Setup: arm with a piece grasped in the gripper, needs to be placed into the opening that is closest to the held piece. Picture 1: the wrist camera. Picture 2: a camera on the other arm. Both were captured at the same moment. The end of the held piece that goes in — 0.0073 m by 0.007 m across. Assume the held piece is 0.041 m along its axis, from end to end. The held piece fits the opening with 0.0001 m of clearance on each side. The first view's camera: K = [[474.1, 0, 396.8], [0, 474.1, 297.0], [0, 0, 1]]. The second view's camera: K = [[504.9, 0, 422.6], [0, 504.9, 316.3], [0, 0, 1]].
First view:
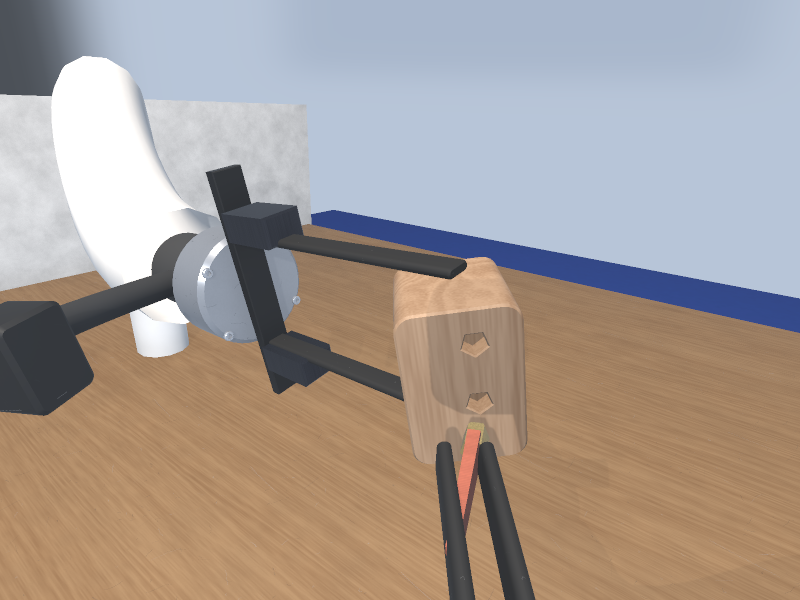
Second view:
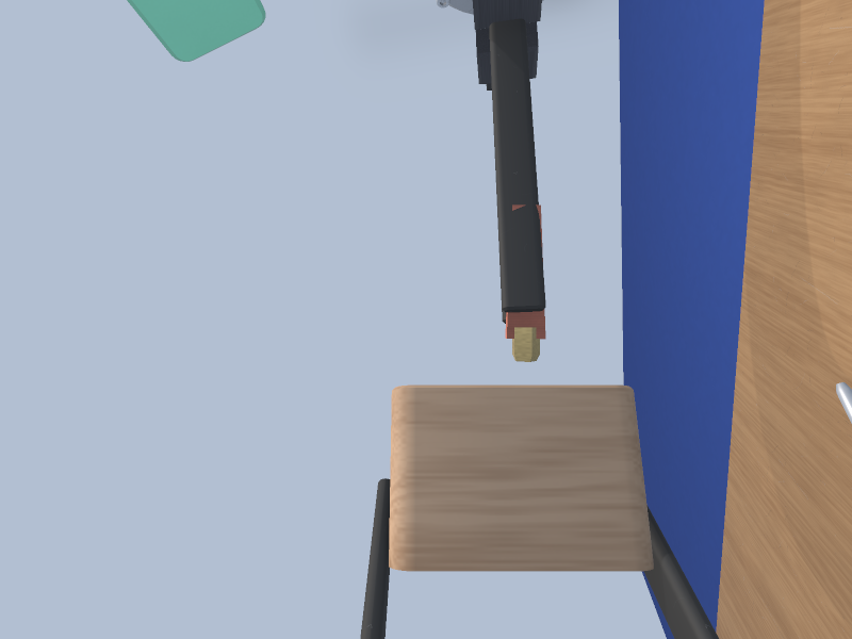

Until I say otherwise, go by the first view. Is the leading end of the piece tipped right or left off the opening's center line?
Right
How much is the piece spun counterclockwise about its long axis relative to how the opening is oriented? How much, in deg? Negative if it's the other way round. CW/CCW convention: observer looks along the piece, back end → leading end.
-3
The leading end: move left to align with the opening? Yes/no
No
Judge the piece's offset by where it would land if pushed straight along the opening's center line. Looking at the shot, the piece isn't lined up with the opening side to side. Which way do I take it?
Right
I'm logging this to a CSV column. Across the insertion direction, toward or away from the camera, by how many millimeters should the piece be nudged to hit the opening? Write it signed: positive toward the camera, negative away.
1.5
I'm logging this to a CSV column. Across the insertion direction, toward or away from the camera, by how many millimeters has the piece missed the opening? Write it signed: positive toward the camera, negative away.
-1.5
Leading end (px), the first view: (477, 429)
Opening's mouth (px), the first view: (479, 402)
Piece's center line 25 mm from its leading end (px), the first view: (463, 499)
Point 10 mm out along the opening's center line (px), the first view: (485, 424)
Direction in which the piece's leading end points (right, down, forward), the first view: [0.28, -0.45, 0.85]
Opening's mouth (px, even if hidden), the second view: (518, 397)
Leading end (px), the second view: (525, 360)
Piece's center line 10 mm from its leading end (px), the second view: (525, 322)
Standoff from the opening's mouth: 9.2 mm
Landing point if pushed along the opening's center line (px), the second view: (527, 396)
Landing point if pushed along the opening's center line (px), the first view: (472, 408)
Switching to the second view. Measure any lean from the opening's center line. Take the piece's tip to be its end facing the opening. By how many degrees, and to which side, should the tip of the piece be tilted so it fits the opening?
3° to the right
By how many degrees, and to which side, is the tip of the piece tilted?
3° to the left
